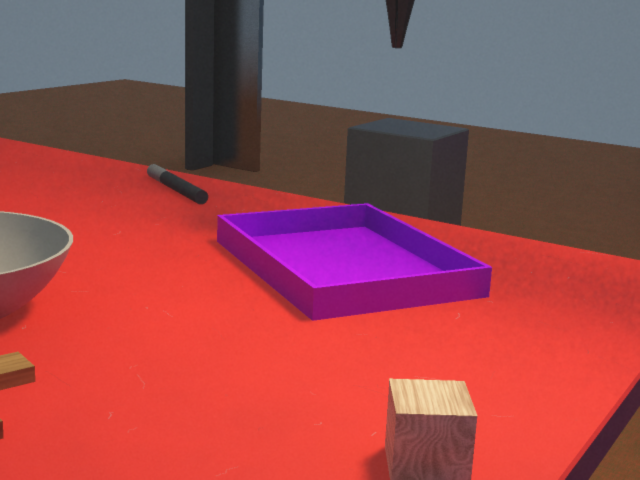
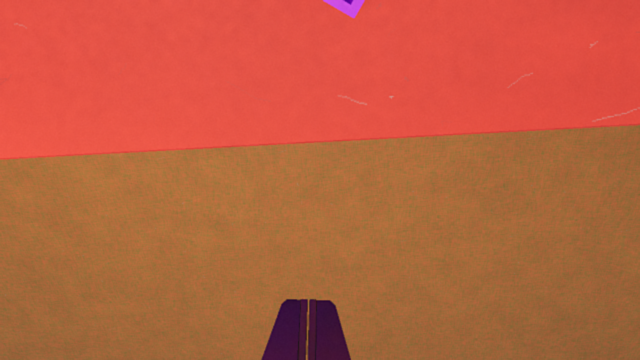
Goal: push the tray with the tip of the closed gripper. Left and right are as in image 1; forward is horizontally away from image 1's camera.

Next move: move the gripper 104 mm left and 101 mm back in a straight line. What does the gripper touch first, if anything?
Nothing
